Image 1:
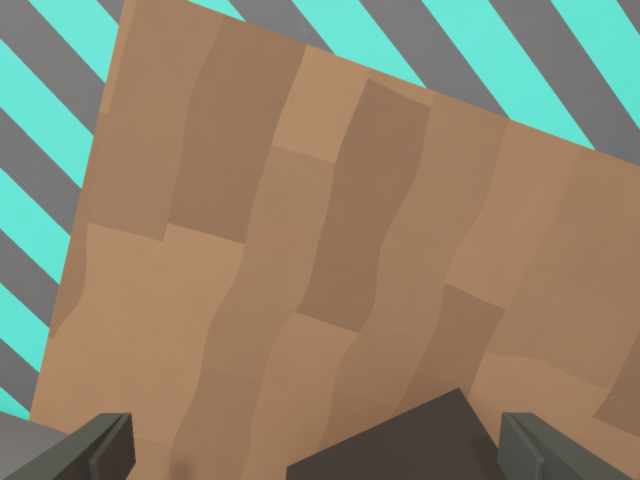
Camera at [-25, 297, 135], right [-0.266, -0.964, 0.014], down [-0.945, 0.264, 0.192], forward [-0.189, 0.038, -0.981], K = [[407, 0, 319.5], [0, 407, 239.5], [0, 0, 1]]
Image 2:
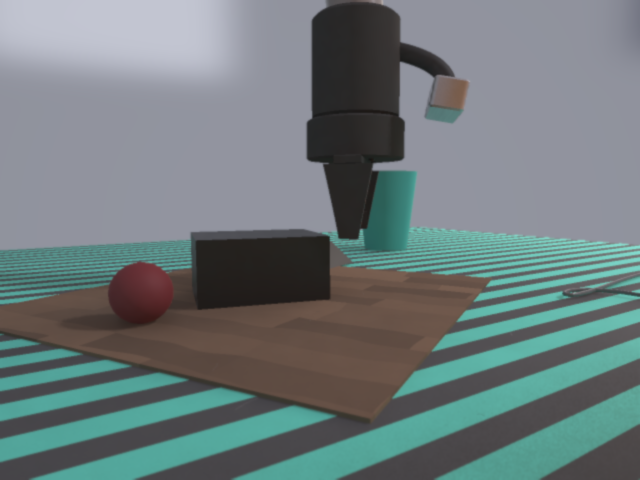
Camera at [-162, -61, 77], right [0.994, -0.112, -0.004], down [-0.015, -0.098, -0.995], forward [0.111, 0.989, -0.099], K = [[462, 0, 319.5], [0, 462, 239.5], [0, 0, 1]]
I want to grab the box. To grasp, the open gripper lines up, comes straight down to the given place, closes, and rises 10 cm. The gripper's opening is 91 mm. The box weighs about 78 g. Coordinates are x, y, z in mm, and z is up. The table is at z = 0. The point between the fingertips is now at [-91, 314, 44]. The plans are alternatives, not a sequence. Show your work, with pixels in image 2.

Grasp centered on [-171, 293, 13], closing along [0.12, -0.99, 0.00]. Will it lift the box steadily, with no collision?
Open fingertips: [251, 268] and [264, 289]
Their height above the table: 13 mm
Way in: clear.
The fingers overlap it by 34 mm from their tips.
Width at the pads: 72 mm
Once gripped, the pads press on it about 5° from head-on.
Weight: about 78 g
Center of mass: [257, 264], 0 mm horizontally from the middle of where it's gripped
The pads can hold that.
Answer: Yes.

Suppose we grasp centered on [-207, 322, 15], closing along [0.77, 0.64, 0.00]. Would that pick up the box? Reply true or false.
Open fingertips: [162, 277] and [257, 263]
Their height above the table: 15 mm
Way in: clear.
The fingers overlap it by 32 mm from their tips.
They meet a corner or a slope.
That's too steep for friction to hold.
Answer: false

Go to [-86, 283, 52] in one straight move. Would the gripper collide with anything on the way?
Path of the gripper's tip: [354, 233] to [368, 226]
Height above the table: 44 mm to 52 mm
Nothing is in the way.
Answer: No

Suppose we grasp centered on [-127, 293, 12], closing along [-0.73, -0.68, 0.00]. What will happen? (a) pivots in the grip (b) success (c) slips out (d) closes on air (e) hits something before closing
Open fingertips: [272, 286] and [349, 270]
Their height above the table: 12 mm
Way in: a finger hits the box at [263, 237].
Answer: e

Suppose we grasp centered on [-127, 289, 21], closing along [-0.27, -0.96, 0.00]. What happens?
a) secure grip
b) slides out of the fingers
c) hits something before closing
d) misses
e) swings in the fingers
Open fingertips: [302, 277] and [324, 259]
Their height above the table: 21 mm
Way in: clear.
The fingers overlap it by 26 mm from their tips.
They meet a corner or a slope.
That's too steep for friction to hold.
Answer: b

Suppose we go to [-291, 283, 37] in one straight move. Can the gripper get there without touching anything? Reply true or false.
Path of the gripper's tip: [354, 233] to [86, 251]
Height above the table: 44 mm to 37 mm
After 7 mm, a finger hits the box at [329, 235].
Answer: false

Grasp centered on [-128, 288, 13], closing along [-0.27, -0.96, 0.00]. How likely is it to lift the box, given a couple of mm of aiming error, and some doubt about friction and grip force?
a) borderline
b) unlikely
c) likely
Open fingertips: [302, 290] and [323, 268]
Their height above the table: 13 mm
Way in: clear.
The fingers overlap it by 34 mm from their tips.
They meet a corner or a slope.
That's too steep for friction to hold.
Answer: b

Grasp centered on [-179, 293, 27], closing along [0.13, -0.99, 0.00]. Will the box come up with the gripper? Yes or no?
Open fingertips: [242, 252] and [252, 268]
Their height above the table: 27 mm
Way in: clear.
The fingers overlap it by 20 mm from their tips.
Width at the pads: 71 mm
Once gripped, the pads press on it head-on.
Weight: about 78 g
Center of mass: [257, 264], 7 mm horizontally from the middle of where it's gripped
The pads can hold that.
Answer: Yes
